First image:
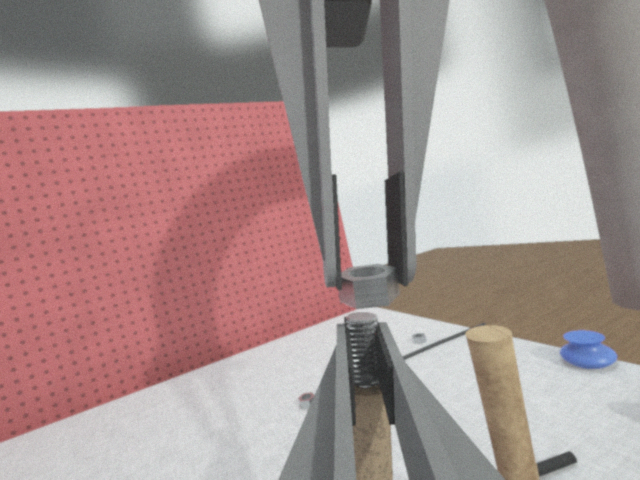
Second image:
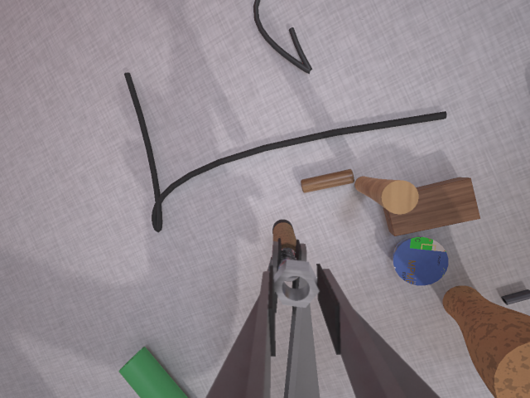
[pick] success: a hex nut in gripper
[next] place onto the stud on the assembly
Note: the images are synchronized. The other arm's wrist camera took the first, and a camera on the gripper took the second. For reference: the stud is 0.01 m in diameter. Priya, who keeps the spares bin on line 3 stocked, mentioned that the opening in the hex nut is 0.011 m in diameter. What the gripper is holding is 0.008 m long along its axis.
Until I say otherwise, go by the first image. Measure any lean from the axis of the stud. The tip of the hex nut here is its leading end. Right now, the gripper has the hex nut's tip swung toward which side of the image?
Right
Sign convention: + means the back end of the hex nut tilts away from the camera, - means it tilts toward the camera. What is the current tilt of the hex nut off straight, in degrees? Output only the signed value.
-7
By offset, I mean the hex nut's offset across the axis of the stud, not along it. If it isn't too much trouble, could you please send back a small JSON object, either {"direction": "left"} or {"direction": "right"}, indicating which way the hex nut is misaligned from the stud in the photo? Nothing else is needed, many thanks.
{"direction": "right"}
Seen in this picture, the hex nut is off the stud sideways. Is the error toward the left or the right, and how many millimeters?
Toward the right, 2.7 mm
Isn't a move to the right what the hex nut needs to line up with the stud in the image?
No
